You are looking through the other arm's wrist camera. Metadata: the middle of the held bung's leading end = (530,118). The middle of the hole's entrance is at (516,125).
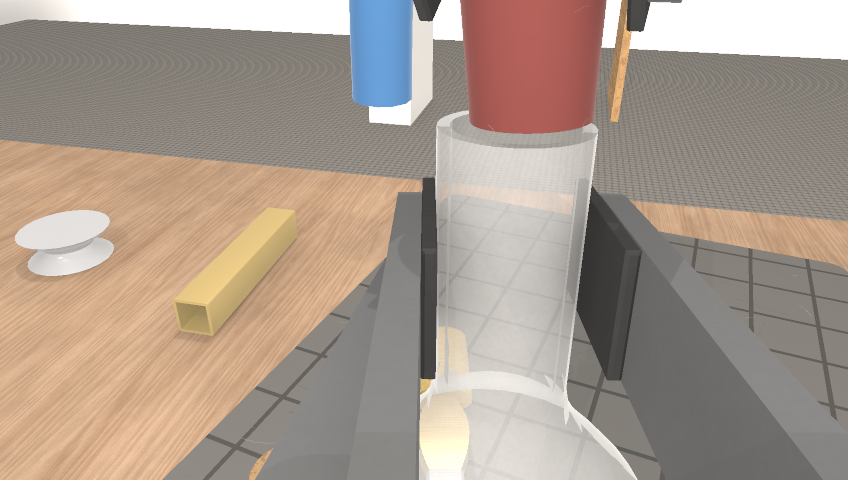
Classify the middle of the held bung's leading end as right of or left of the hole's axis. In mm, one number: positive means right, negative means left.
+2
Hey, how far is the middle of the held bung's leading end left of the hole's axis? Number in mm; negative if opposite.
-2
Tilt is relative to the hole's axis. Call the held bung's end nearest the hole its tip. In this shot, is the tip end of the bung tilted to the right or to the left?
It's tilted to the right.
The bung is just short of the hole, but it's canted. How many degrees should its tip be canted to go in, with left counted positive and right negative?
+4°
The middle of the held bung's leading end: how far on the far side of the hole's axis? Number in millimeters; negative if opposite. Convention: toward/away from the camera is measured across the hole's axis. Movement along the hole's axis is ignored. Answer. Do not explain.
-5
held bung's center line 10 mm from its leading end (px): (531,39)
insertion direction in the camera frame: [-0.01, 0.91, 0.42]
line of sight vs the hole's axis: 76°
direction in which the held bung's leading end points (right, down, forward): [0.05, 0.92, 0.40]
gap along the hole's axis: 2 mm
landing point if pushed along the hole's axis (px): (529,135)
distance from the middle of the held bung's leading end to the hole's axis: 5 mm
